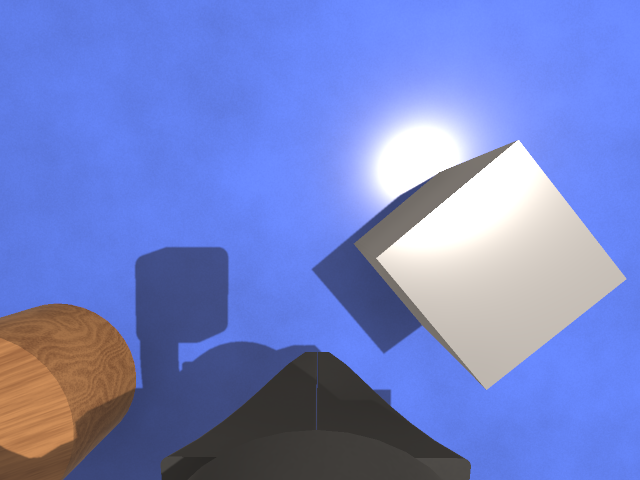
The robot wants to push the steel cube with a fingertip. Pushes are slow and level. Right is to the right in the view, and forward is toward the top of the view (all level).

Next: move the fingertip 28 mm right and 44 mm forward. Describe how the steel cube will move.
It slides, and turns clockwise by about 10° (seen from above).

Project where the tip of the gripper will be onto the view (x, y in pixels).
(385, 255)

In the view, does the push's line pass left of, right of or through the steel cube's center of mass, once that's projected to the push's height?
Left of it
